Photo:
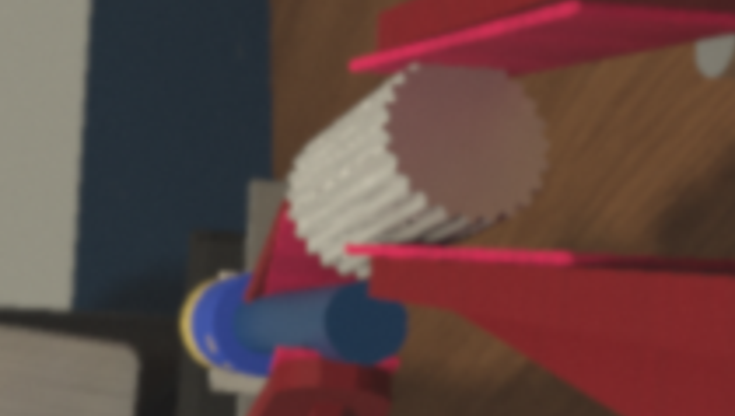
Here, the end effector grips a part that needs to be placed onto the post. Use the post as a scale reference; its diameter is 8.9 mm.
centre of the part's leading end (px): [359, 203]
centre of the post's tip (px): [366, 322]

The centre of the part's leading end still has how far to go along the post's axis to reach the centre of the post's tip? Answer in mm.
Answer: Hard to tell from nearly end-on: roughly 4 to 19 mm. A look from the side would settle it.
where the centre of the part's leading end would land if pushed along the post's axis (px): [318, 218]

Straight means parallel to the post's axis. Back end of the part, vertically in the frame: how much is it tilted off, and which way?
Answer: 10.4°, up

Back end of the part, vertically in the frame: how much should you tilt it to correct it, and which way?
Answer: 10.4°, down

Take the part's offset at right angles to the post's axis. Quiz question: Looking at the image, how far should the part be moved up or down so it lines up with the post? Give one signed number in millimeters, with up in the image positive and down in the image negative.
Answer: -11.1 mm

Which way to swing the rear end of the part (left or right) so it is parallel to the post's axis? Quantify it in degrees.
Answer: left, 11.0°
